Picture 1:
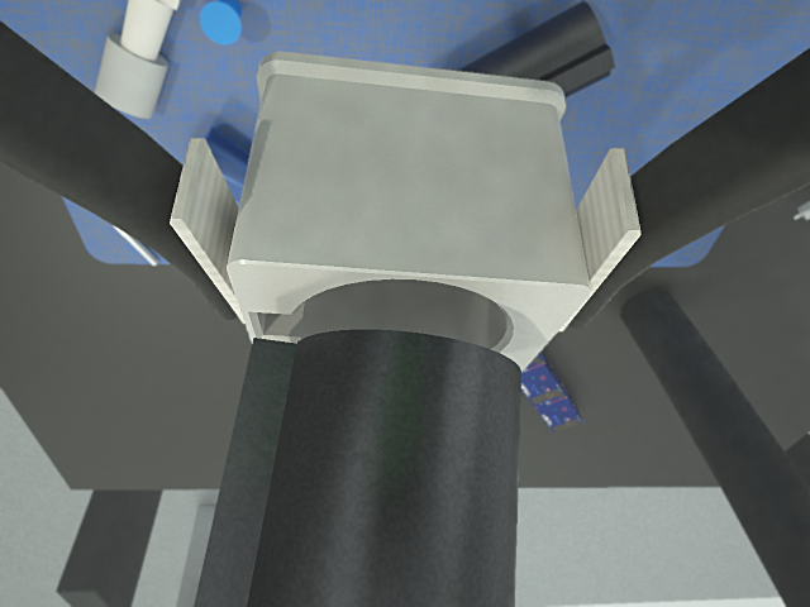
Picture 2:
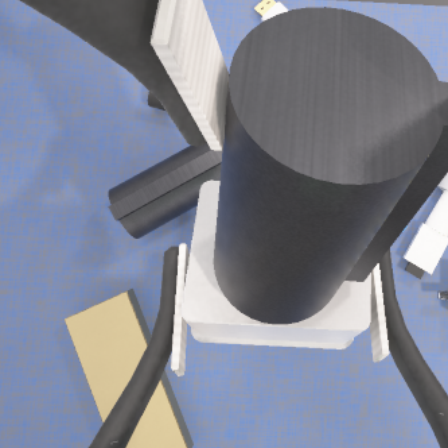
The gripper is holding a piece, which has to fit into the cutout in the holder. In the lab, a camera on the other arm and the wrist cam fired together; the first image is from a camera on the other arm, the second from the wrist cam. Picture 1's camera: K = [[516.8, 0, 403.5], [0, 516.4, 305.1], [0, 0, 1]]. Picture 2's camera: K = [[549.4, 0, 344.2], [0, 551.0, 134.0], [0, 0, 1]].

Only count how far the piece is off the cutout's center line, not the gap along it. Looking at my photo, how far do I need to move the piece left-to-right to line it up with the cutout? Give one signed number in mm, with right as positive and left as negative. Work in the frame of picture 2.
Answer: +0.9 mm

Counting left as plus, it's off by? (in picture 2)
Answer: 0.9 mm

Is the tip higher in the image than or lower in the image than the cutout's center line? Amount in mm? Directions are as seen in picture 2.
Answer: lower, 3.2 mm

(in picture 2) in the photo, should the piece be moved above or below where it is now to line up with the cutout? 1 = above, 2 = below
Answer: 1

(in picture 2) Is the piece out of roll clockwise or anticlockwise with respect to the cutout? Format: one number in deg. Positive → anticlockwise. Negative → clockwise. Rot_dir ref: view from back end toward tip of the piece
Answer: 0

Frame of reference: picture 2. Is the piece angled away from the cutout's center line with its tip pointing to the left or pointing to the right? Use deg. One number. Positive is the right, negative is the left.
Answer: -5

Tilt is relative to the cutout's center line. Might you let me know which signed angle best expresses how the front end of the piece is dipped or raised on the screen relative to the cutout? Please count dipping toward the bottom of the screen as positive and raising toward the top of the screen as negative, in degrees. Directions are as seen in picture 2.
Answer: +8°

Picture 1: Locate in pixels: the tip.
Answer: [407, 366]

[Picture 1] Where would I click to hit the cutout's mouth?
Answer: [400, 336]

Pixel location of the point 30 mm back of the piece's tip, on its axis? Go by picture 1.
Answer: [384, 570]

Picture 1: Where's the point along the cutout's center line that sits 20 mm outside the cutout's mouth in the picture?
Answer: [398, 453]

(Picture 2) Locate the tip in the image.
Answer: [280, 257]

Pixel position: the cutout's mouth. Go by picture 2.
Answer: [282, 252]

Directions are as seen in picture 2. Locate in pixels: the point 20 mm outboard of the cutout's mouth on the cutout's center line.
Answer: [286, 234]

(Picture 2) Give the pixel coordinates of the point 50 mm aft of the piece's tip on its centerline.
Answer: [311, 170]

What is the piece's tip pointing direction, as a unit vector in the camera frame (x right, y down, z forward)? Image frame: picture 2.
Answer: [-0.22, 0.54, 0.81]

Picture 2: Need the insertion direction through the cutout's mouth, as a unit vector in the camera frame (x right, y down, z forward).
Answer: [-0.14, 0.43, 0.89]

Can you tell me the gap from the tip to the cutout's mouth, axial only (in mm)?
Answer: 6.7 mm

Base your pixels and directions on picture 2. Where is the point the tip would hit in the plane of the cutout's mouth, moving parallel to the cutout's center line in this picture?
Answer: [279, 263]

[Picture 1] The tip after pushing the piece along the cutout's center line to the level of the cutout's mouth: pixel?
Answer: [407, 329]
